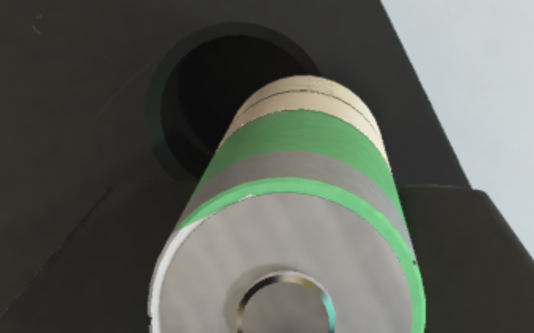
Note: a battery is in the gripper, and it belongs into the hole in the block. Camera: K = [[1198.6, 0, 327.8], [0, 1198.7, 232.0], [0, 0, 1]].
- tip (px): [304, 153]
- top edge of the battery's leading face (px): [304, 75]
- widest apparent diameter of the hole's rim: 161 px
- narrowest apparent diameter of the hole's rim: 156 px
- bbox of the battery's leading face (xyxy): [227, 75, 382, 228]
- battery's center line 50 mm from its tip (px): [286, 316]
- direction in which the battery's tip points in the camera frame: [0.00, -0.23, 0.97]
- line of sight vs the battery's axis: 10 degrees
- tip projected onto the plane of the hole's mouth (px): [305, 143]
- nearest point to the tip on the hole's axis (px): [233, 124]
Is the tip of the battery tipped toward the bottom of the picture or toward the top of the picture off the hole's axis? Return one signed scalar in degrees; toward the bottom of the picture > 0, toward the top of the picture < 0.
1
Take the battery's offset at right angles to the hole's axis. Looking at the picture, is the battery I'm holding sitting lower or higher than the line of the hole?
lower
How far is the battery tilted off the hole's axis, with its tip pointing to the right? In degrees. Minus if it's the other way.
-1
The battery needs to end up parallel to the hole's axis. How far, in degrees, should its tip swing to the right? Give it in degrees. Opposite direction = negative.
1
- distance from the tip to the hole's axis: 6.9 mm
